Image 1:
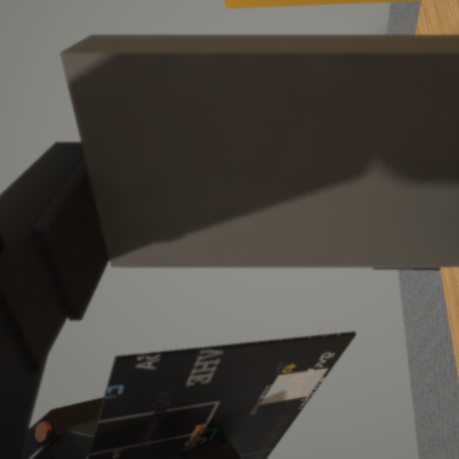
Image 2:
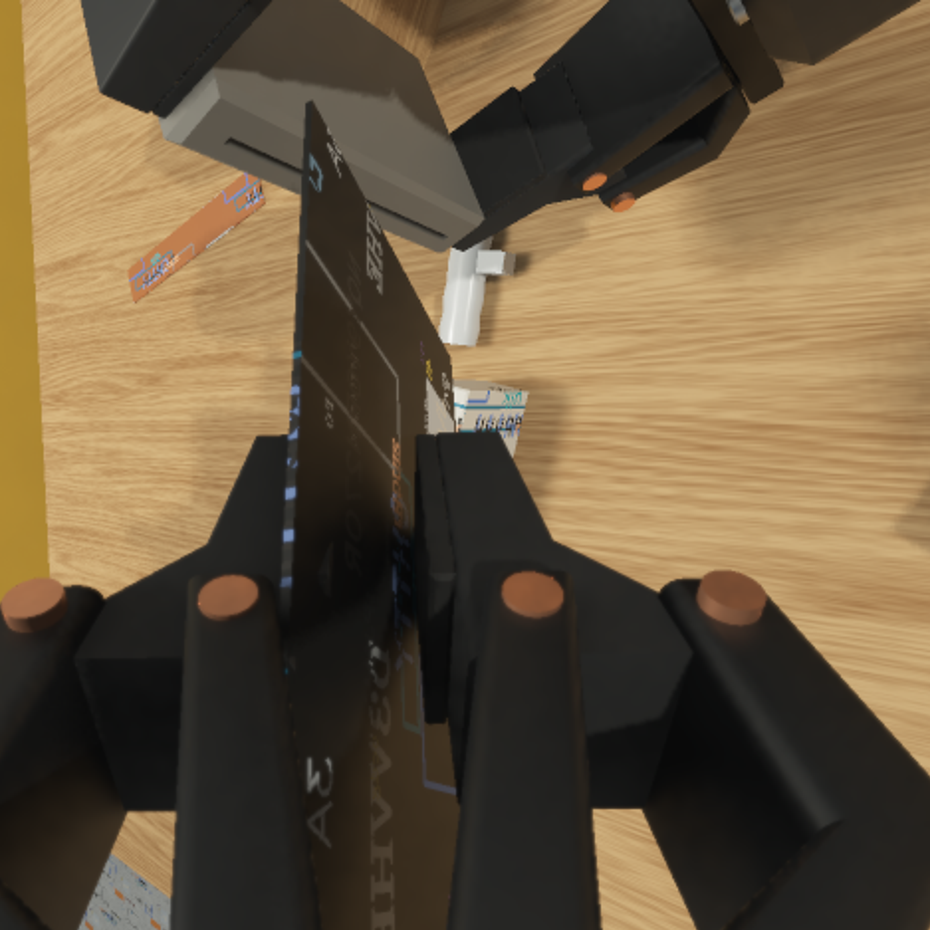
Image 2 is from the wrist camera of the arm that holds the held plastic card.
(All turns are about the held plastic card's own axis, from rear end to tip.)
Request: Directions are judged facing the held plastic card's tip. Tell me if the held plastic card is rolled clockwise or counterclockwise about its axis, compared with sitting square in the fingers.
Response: clockwise
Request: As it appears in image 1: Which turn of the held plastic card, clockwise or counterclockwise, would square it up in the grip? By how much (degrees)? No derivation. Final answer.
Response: counterclockwise, 22°
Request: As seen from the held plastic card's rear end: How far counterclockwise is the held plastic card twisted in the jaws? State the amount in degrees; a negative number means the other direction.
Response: 22
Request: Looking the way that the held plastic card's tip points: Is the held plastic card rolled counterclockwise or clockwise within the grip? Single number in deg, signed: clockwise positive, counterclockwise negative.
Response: -22
